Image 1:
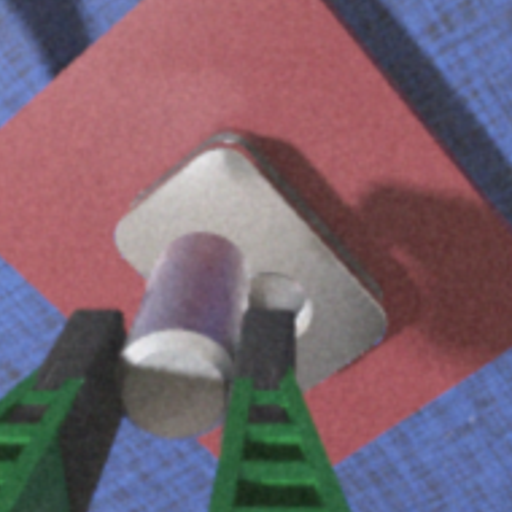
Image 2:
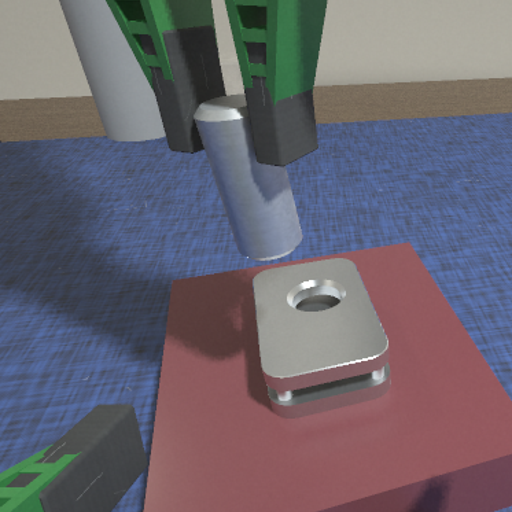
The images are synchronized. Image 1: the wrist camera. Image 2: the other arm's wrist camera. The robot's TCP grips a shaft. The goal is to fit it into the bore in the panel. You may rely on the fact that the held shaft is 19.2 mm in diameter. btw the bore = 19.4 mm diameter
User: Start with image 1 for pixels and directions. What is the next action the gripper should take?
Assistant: Swing the shaft's tail end 3° left and 3° farther from the camera, pivoting on its tip. Shift the shaft 16.9 mm right and 29.5 mm farther from the camera. Then guide it straight in.
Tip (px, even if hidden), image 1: (203, 271)
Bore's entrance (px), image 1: (269, 309)
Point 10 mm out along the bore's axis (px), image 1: (266, 329)
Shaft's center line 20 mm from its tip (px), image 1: (192, 319)
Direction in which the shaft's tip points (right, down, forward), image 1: [-0.06, -0.28, 0.96]
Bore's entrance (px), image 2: (316, 294)
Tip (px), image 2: (272, 247)
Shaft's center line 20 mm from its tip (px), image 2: (254, 185)
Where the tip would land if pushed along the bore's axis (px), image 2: (292, 349)
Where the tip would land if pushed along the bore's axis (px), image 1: (228, 198)

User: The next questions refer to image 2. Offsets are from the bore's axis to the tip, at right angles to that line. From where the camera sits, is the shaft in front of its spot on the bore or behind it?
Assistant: in front

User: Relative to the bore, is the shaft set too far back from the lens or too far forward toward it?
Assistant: Too far forward toward the lens, 31.8 mm.
